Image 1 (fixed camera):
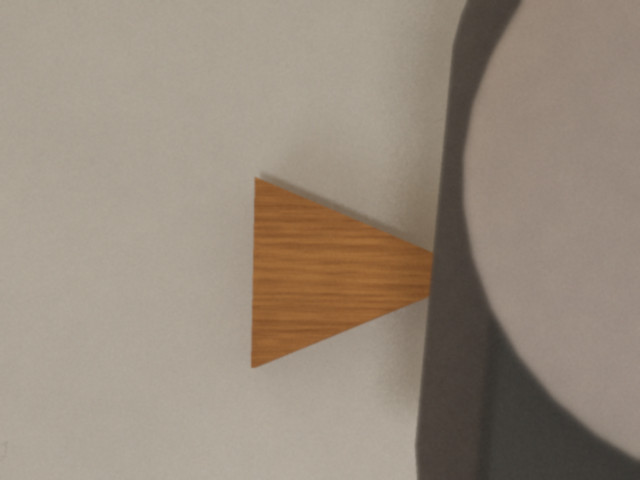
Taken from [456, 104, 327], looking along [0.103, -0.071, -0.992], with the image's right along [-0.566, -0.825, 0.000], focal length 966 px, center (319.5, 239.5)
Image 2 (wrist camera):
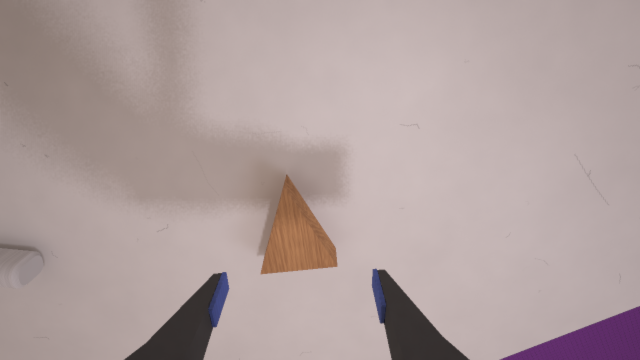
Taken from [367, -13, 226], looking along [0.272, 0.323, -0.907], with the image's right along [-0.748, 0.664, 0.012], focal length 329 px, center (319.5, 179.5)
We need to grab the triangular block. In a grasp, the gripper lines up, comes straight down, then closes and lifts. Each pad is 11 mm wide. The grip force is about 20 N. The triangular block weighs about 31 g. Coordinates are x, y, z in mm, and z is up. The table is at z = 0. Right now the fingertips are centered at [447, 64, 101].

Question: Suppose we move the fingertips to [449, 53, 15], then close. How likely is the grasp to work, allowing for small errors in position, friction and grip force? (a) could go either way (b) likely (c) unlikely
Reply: b

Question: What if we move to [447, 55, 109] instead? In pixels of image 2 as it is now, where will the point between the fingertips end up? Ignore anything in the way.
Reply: [285, 278]

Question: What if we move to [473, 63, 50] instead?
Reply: [271, 244]
